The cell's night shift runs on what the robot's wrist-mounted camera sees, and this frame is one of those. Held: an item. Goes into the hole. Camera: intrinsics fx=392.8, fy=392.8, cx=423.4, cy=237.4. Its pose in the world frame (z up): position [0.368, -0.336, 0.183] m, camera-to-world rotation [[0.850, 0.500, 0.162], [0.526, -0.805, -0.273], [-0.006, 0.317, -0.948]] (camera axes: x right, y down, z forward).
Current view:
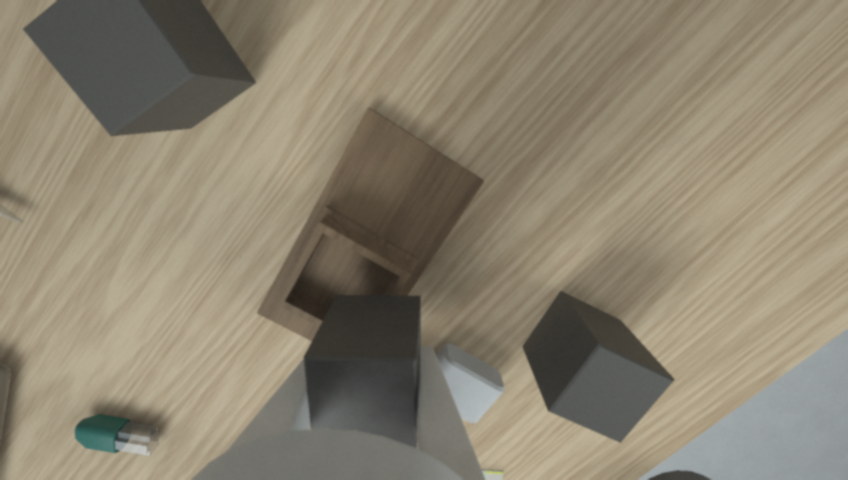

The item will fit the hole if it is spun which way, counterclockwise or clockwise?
clockwise

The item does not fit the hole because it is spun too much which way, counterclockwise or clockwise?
counterclockwise

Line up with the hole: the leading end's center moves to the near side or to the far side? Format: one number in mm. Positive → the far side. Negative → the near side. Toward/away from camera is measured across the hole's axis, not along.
-12.6

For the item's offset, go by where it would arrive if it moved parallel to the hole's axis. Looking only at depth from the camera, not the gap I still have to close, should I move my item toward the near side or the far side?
Toward the near side.

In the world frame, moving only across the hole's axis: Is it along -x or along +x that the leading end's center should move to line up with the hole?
-x

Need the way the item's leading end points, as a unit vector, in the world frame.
[0.03, -0.01, -1.00]

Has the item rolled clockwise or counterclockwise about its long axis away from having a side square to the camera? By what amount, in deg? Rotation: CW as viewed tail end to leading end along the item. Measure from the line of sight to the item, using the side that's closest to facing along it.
counterclockwise, 14 degrees

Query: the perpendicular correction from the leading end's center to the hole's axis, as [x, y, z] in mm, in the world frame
[-21.7, 7.9, 0.0]

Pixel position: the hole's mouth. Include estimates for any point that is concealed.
(341, 289)

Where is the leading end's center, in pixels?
(380, 331)

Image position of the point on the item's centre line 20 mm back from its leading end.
(372, 361)

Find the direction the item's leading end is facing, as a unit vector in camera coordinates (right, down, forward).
[0.02, -0.30, 0.95]

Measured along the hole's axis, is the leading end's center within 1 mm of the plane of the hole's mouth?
yes

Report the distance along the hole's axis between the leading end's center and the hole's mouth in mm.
0.7 mm

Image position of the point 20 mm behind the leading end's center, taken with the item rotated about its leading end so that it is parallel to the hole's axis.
(373, 362)

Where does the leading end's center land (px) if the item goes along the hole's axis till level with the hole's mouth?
(380, 330)
